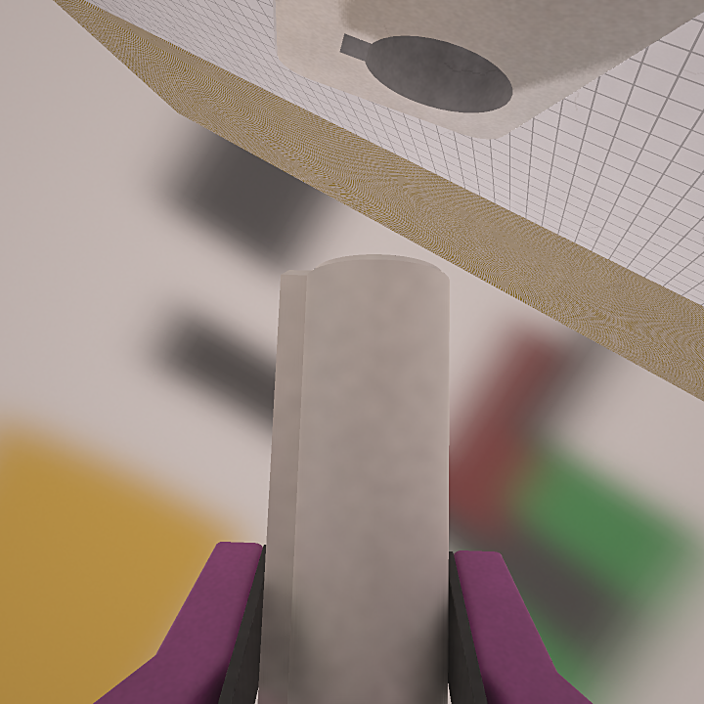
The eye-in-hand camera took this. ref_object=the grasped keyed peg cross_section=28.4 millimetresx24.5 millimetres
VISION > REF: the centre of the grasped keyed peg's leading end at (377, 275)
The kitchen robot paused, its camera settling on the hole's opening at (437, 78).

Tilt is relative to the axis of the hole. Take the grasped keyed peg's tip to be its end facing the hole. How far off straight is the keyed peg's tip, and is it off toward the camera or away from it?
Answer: 15.0°, away from the camera

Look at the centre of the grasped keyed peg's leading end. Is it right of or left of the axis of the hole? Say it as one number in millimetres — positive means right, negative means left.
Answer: 0

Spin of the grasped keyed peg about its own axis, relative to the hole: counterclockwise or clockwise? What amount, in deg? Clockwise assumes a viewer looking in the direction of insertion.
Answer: Counterclockwise, 10.9°

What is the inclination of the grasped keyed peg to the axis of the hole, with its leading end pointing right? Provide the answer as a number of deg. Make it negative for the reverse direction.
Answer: -14.6

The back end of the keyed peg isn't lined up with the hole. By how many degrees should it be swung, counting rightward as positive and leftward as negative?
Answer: -14.6°

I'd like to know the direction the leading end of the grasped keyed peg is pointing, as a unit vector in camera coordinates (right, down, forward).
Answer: [0.03, -0.99, 0.15]

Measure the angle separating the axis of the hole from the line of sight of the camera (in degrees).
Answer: 67.7°

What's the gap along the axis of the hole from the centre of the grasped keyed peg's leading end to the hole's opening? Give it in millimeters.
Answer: 34 mm

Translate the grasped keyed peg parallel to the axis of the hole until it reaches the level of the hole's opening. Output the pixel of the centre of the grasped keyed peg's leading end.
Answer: (436, 78)

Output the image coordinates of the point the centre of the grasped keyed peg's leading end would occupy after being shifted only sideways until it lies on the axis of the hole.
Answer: (378, 276)

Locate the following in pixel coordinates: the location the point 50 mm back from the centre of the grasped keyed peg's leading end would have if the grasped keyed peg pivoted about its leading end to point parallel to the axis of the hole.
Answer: (298, 541)
